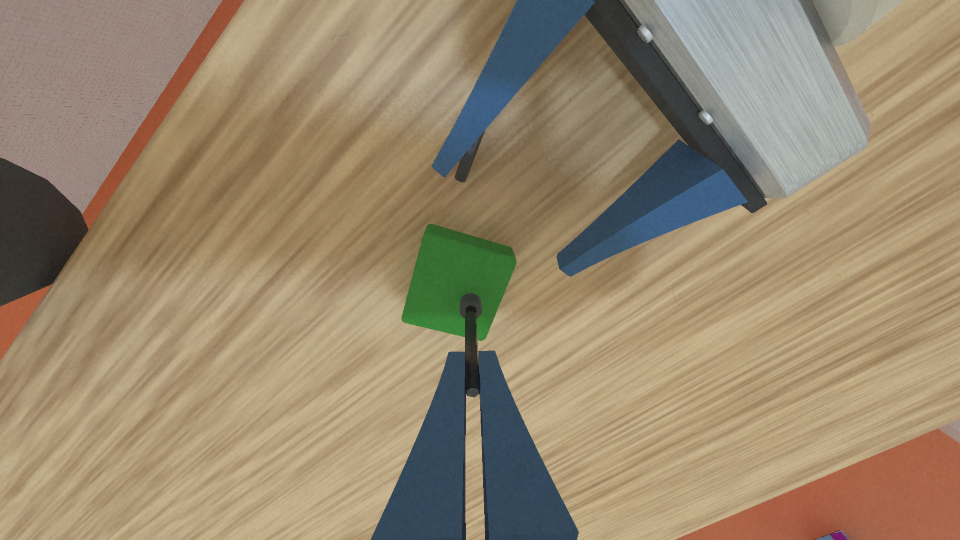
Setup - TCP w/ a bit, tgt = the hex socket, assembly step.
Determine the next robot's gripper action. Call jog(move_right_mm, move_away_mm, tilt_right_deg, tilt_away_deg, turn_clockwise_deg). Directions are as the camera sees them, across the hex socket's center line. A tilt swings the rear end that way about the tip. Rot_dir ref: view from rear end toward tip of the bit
jog(0.0, 0.0, 0, 0, 0)
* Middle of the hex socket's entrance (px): [470, 310]
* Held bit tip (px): [470, 315]
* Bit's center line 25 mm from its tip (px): [471, 347]
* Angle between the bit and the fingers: 0°
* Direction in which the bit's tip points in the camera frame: [-0.04, -0.44, 0.90]
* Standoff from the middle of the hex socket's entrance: 4.4 mm
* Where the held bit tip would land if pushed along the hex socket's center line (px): [470, 310]
